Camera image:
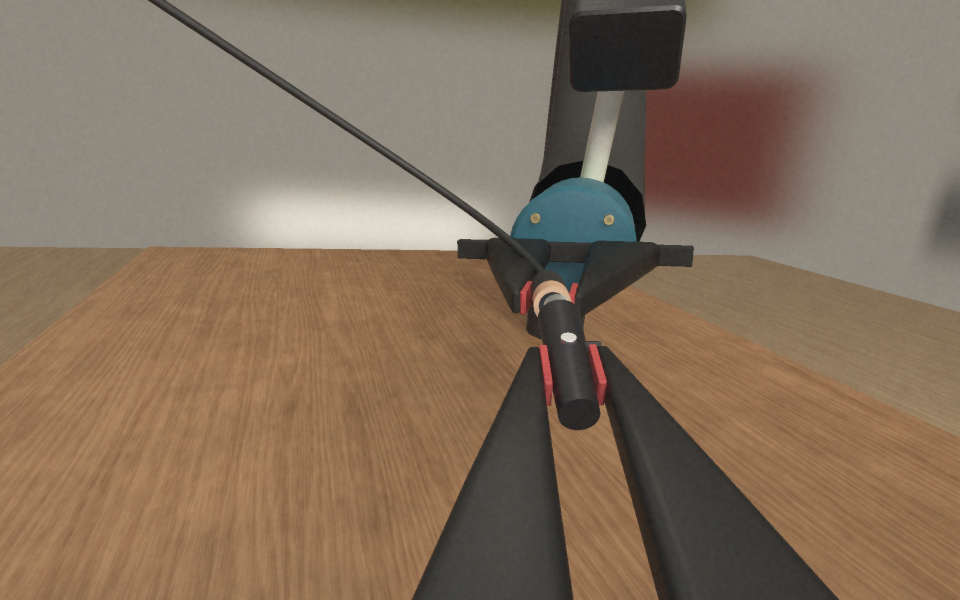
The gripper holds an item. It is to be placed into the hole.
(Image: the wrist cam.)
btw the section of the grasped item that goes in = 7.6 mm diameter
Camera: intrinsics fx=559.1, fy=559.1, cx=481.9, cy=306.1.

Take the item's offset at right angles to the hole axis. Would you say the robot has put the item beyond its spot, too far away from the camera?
No
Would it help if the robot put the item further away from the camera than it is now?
Yes
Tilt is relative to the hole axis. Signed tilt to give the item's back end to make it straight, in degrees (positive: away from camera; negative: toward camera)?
-15°
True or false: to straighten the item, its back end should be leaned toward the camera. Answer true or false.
true
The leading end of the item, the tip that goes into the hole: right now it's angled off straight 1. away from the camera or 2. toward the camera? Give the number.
2
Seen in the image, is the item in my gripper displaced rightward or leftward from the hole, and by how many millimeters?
Rightward, 1 mm
